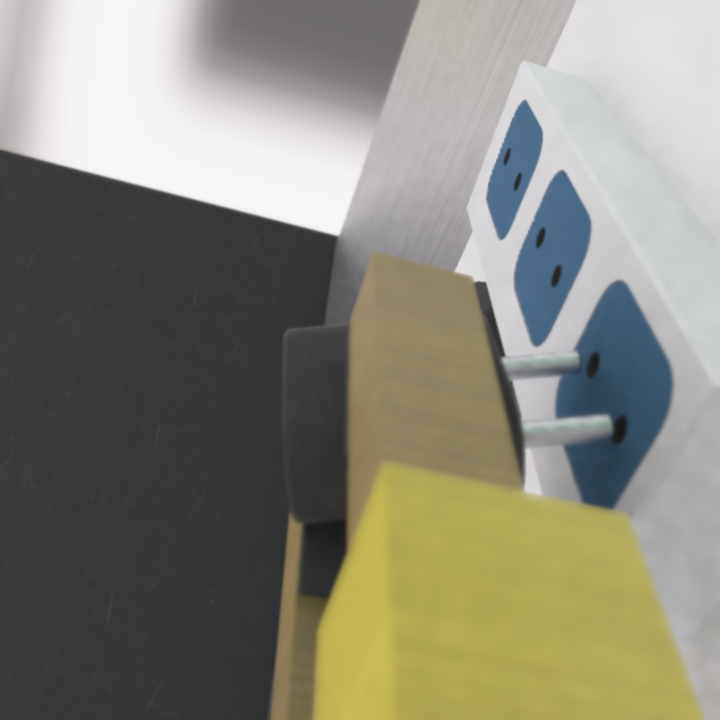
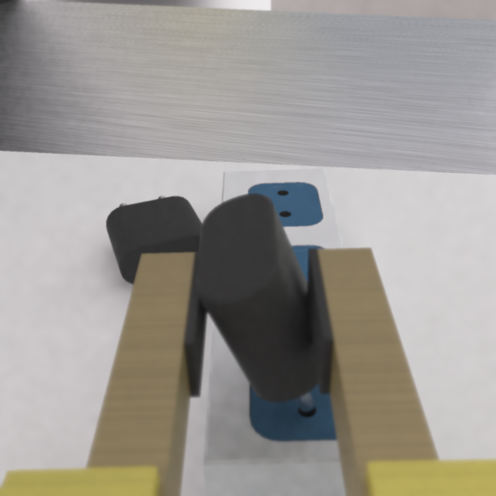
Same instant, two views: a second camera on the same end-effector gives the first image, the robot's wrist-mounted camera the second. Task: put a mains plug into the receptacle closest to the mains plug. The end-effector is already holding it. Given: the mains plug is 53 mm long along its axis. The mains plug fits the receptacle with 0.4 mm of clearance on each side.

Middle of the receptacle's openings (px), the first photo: (605, 395)
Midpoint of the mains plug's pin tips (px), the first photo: (594, 392)
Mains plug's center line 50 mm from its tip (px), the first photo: (306, 419)
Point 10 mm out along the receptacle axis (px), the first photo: (552, 383)
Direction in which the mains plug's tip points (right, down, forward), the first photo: [1.00, -0.09, 0.02]
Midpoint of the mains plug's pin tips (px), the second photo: (304, 379)
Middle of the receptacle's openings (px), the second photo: (304, 384)
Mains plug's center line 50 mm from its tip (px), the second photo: (240, 250)
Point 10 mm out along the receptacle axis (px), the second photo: (305, 359)
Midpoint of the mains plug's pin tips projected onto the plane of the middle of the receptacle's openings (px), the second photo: (304, 384)
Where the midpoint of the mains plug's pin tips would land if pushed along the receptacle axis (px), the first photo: (605, 395)

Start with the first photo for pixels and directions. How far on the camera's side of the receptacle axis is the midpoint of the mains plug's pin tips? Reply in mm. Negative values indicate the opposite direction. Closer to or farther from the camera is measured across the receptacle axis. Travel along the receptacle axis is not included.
0.0

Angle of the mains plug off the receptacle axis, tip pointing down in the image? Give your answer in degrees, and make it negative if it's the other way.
-18

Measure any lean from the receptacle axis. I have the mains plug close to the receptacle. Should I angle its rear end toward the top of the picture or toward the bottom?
Top

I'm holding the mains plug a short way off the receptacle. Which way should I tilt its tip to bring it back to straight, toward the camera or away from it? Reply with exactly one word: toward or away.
away

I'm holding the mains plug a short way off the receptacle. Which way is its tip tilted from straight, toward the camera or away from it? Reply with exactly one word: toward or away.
toward
